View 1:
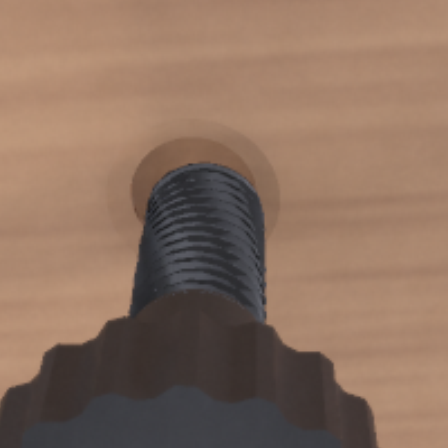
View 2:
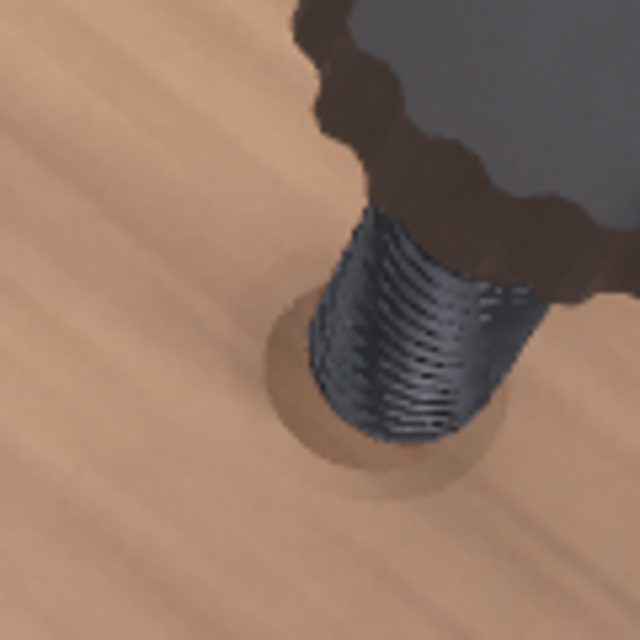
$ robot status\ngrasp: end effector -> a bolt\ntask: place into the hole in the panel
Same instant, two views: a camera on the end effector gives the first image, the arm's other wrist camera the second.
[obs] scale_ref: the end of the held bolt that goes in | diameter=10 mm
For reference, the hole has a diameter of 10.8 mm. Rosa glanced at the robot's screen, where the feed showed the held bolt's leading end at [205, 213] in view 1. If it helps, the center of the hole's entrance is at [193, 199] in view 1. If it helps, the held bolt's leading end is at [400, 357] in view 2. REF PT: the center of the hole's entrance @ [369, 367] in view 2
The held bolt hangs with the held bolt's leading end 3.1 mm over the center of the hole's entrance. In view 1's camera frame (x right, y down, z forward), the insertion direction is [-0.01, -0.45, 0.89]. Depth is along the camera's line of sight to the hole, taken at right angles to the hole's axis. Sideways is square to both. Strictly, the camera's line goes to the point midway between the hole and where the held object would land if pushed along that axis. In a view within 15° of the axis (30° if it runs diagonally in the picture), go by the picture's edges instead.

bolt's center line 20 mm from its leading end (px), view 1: [196, 344]
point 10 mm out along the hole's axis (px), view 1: [183, 255]
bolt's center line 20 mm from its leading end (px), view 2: [493, 193]
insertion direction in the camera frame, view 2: [-0.09, 0.47, 0.88]
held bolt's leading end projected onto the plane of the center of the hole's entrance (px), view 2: [388, 381]
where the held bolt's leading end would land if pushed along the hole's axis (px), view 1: [207, 197]

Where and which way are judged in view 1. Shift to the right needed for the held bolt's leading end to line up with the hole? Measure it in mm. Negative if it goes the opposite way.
-1.2

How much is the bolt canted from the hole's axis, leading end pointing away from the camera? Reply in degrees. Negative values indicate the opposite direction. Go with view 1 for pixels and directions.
0

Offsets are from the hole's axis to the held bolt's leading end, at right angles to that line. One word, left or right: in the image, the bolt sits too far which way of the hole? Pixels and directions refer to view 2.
right

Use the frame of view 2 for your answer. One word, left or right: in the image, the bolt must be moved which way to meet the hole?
left
